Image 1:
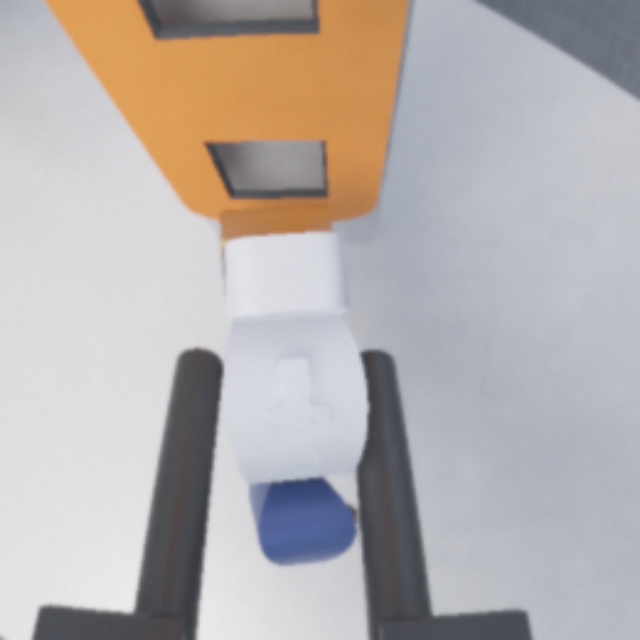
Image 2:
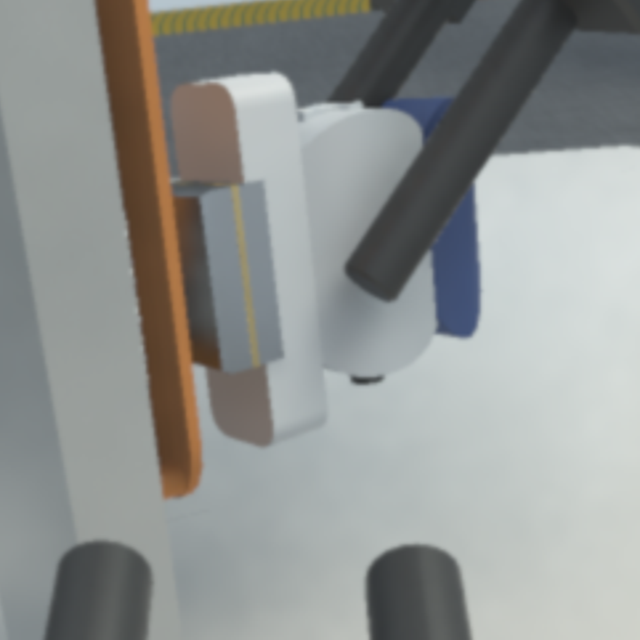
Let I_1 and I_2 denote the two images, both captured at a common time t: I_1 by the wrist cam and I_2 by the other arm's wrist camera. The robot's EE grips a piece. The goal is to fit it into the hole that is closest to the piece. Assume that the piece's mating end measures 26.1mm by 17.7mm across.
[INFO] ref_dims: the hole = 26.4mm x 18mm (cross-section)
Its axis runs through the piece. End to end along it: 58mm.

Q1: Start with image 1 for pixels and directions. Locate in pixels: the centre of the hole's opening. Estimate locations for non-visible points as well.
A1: (272, 172)

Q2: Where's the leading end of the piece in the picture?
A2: (269, 224)

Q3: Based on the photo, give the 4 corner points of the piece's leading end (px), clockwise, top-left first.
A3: (221, 210), (326, 203), (307, 236), (221, 242)

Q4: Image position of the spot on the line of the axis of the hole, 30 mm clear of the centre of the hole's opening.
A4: (268, 341)

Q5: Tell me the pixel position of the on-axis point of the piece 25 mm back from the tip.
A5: (281, 366)

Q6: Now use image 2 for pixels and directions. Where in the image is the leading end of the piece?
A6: (179, 280)

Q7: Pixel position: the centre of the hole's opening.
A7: (119, 284)

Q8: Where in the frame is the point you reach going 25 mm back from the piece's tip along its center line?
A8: (312, 247)

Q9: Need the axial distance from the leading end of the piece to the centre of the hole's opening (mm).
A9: 9

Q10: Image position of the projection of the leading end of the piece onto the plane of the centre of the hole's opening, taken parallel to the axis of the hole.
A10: (123, 297)

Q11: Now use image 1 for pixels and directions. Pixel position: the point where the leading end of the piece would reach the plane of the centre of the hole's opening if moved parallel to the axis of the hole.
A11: (270, 176)

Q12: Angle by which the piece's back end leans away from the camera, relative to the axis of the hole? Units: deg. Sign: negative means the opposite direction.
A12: +4

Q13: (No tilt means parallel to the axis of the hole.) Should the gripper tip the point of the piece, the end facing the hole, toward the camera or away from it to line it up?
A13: Away from it

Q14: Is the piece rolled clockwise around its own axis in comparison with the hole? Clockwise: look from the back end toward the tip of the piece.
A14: yes

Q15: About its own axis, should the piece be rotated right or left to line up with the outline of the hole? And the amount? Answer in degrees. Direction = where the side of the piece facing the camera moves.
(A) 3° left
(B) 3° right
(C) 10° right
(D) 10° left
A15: D

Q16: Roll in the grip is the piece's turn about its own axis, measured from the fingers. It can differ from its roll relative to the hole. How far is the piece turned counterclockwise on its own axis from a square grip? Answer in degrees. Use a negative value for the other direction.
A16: -5

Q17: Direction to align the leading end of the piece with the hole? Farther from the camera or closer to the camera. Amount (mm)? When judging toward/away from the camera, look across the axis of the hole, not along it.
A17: 2 mm closer

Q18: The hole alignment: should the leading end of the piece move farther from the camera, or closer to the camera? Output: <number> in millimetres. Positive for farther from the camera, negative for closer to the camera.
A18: -2

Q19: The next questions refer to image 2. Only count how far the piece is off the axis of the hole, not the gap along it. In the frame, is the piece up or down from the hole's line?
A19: It's down from the line in the frame.

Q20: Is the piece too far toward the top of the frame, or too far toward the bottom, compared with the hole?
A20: Too far toward the bottom
